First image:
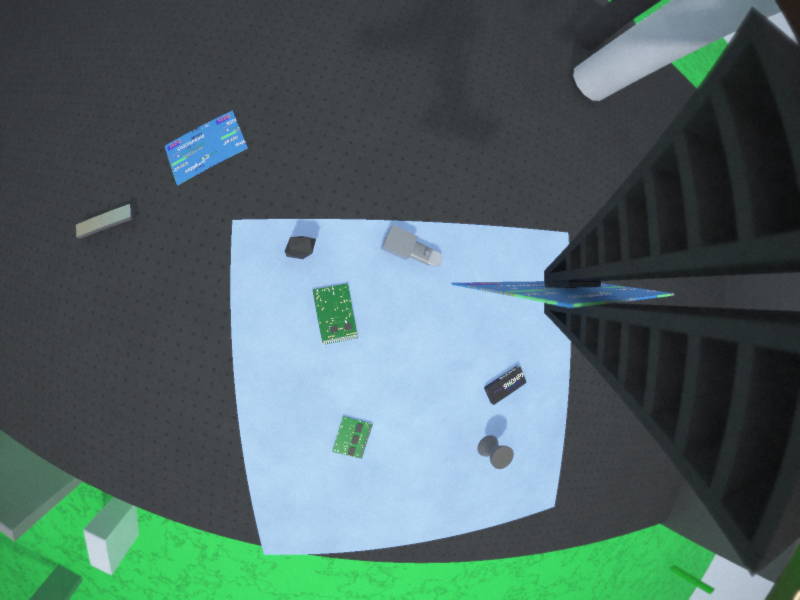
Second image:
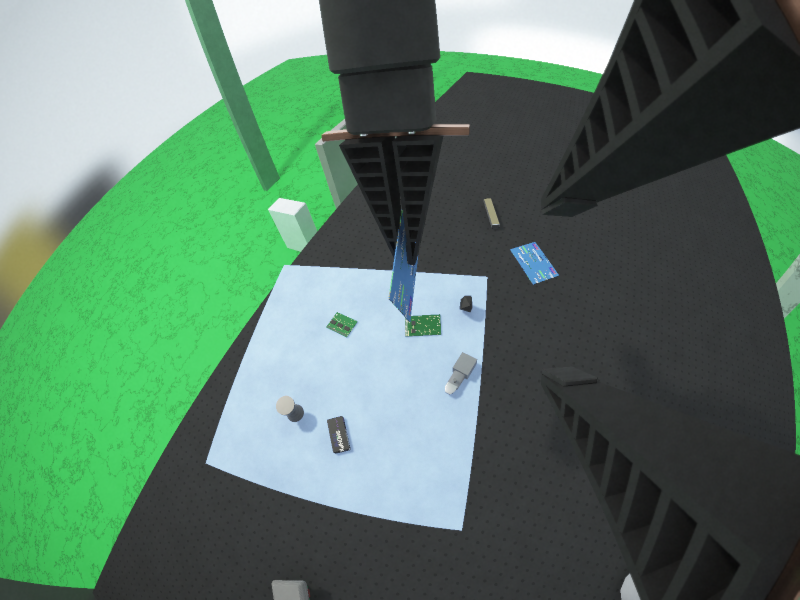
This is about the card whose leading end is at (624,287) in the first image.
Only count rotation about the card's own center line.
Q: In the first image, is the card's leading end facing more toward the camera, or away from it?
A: Away
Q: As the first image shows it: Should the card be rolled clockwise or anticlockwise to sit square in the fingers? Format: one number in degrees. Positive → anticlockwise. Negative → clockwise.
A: 7.1
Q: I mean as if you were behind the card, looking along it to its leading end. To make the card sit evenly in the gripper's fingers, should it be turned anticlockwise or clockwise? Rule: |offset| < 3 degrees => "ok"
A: Anticlockwise
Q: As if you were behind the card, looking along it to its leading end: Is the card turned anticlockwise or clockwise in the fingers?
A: Clockwise
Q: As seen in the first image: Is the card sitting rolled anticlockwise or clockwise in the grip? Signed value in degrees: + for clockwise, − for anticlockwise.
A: 7.1
